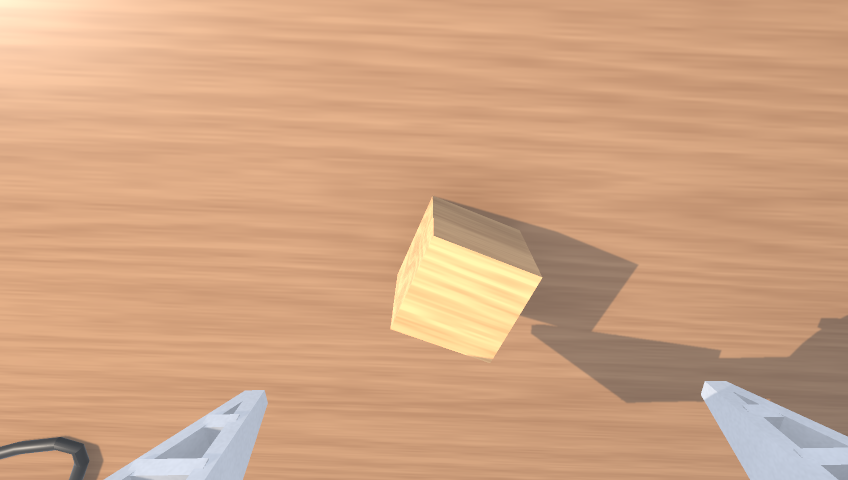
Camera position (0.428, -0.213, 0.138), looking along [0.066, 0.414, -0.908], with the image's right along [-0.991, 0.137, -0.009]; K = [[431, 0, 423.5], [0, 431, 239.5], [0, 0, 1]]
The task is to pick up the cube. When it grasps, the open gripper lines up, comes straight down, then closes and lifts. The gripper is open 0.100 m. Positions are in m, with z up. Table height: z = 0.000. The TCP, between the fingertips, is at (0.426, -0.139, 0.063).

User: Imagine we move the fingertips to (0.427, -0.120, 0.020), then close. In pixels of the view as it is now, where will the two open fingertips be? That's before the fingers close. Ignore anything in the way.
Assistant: (322, 344) and (618, 337)

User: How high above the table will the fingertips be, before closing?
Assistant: 0.020 m

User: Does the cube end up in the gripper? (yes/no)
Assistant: no

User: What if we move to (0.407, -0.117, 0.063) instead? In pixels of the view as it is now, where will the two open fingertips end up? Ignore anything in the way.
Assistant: (365, 454) and (772, 448)
